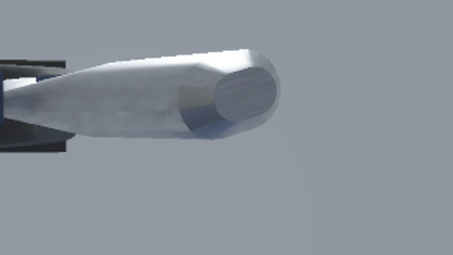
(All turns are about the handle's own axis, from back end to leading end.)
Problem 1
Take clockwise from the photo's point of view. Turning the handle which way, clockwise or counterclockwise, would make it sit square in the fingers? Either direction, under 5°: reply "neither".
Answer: clockwise
